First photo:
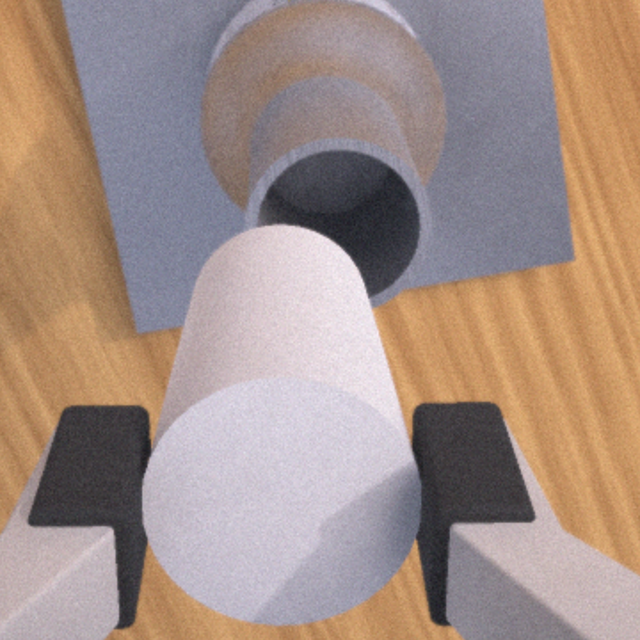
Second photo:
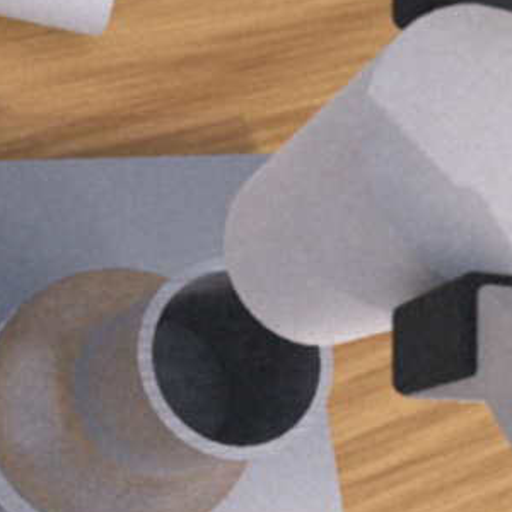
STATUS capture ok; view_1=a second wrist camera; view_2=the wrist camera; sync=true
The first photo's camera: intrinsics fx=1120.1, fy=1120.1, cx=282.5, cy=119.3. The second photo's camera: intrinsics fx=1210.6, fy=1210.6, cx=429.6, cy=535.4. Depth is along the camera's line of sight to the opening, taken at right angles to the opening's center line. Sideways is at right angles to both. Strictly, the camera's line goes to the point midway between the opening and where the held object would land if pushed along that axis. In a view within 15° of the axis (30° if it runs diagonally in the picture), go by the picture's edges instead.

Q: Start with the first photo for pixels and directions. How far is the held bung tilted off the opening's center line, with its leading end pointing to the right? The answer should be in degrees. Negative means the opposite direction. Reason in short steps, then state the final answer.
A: Leading end at (279, 307)
30 mm back along its center line: (280, 420)
If it were straight, that would be at (279, 418)
The difference has a component of 1.3 px to the right
At about 9.09 px/mm, that's 1.3 / 9.09 = 0.1 mm
Its tail end leans asin(0.1 / 30) = 0° that way
Answer: 0

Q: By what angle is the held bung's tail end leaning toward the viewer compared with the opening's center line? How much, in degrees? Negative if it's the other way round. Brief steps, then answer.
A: Leading end at (279, 307)
30 mm back along its center line: (280, 420)
If it were straight, that would be at (279, 418)
The difference has a component of 1.7 px away from the viewer
At about 8.23 px/mm, that's 1.7 / 8.23 = 0.2 mm
Its tail end leans asin(0.2 / 30) = 0° that way
Answer: 0
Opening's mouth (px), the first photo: (338, 228)
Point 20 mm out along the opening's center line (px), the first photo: (345, 275)
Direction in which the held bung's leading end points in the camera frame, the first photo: [-0.01, -0.25, 0.97]
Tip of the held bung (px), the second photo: (313, 252)
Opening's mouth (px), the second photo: (239, 358)
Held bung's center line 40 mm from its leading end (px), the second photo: (464, 168)
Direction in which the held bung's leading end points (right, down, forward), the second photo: [-0.46, 0.00, 0.89]
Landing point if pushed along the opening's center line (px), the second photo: (236, 295)
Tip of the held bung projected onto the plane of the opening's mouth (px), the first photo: (279, 230)
